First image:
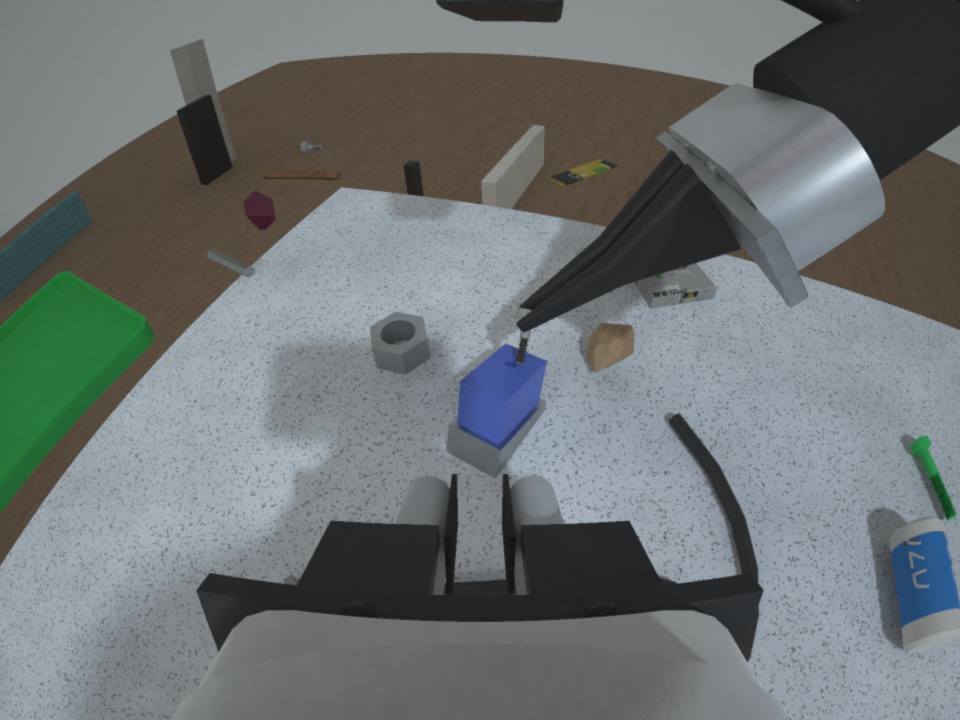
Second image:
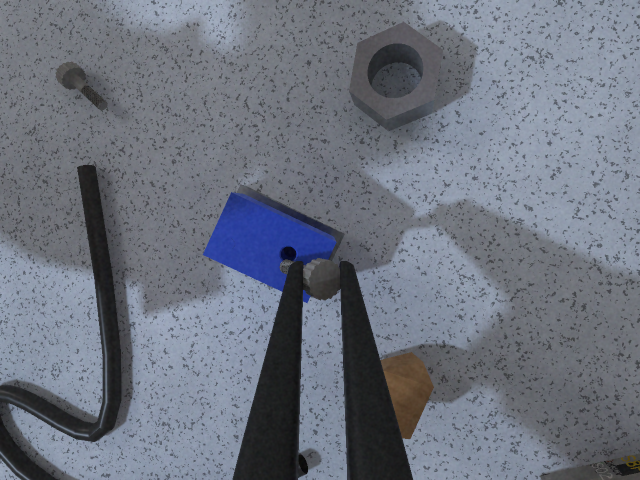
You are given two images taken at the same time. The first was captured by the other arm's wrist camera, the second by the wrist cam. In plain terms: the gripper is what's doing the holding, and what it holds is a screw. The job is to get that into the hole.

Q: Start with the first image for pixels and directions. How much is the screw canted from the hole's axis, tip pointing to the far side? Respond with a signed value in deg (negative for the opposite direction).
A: -31

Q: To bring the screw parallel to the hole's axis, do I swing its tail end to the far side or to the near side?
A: near side

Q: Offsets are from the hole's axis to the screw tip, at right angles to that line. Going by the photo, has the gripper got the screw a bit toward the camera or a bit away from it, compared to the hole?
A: A bit toward the camera, 1 mm.

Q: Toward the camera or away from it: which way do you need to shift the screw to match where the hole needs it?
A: Away

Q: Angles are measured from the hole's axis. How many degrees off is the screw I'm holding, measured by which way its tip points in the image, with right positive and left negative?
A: -2°

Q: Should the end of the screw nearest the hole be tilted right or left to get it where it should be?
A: right

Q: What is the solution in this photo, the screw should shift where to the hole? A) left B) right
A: A

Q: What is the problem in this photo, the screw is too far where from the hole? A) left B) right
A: B
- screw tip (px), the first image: x=519, y=363
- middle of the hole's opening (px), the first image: x=511, y=363
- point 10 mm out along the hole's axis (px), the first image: x=514, y=341
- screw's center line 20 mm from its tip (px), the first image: x=529, y=311
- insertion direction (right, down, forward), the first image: [-0.08, 0.81, 0.58]
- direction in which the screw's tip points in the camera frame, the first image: [-0.18, 0.98, 0.07]
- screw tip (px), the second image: x=285, y=266
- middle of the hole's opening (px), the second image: x=288, y=254
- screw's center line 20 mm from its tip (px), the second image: x=325, y=280
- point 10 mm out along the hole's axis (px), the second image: x=286, y=258
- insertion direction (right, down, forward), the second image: [-0.01, -0.08, 1.00]
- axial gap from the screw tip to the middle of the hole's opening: 1 mm
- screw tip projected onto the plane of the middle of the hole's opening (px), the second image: x=286, y=265
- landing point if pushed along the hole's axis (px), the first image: x=519, y=365
